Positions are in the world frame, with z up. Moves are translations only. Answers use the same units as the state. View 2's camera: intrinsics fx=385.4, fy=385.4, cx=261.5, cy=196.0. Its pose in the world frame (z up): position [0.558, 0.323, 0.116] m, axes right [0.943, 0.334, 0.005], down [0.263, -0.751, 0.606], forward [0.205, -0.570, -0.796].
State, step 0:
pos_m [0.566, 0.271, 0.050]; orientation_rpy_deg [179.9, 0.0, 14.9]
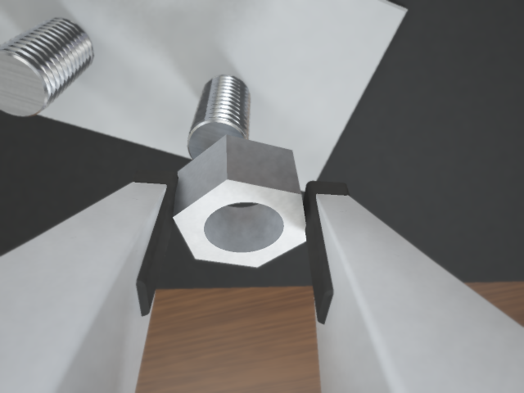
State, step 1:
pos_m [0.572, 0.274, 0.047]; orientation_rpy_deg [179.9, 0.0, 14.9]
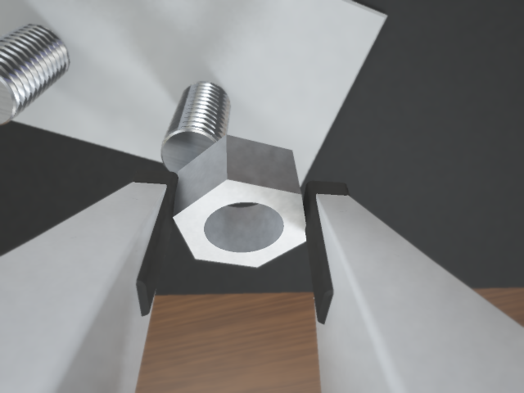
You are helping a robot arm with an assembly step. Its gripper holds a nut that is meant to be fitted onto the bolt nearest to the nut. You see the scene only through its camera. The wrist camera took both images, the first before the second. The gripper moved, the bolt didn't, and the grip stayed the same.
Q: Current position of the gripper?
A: [0.572, 0.274, 0.047]
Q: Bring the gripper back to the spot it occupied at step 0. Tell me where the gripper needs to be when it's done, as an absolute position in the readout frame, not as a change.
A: [0.566, 0.271, 0.050]
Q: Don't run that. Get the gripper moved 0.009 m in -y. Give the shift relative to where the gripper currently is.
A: [0.000, -0.009, 0.000]
